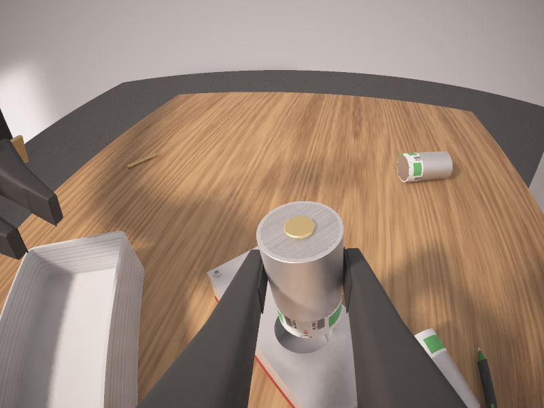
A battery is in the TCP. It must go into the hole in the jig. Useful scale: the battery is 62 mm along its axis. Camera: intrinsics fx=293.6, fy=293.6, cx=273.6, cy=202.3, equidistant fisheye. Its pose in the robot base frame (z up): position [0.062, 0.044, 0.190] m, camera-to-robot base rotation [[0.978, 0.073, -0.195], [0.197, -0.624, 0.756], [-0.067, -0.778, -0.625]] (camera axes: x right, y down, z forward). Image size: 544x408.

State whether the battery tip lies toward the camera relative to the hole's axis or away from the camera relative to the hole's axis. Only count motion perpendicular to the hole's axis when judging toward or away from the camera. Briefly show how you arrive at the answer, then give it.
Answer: Tip at (310, 310), hole at (303, 327)
Gap along the axis ≈ 18.1 mm
Pushed straight in, it lands at (309, 325)
Its miss has a component of 1.6 px away from the camera
Scale that way ≈ 1.51 px/mm
Offset = 1.6 / 1.51 = 1.1 mm
Final answer: away
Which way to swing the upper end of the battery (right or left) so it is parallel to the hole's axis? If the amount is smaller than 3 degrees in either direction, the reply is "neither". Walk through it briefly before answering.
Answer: Tip at (310, 310)
50 mm back along its center line: (302, 247)
If it were straight, that would be at (313, 247)
The difference has a component of 11.1 px left
At about 2.51 px/mm, that's 11.1 / 2.51 = 4.4 mm
Its upper end leans asin(4.4 / 50) = 5° that way, so its tip points right
Final answer: right
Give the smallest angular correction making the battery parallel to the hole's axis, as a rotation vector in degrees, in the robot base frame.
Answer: [-1, 5, 0]
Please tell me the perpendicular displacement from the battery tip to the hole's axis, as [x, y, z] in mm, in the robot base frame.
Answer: [-3.1, -1.4, 0.0]
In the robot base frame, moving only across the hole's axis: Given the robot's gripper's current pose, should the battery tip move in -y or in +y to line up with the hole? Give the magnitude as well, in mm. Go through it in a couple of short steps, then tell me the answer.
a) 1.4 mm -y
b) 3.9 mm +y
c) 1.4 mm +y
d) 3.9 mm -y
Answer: Move right ≈ -3.2 mm, along [1.00, 0.09, 0.00]
Move away from the camera ≈ -1.1 mm, along [-0.09, 1.00, 0.00]
y: -3.2 × 0.09 + -1.1 × 1.0 = -1.4 mm
Final answer: a
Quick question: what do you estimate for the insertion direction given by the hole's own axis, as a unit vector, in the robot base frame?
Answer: [0.00, 0.00, -1.00]
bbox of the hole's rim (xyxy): [274, 303, 332, 353]
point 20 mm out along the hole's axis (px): (303, 310)
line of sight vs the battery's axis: 30 degrees
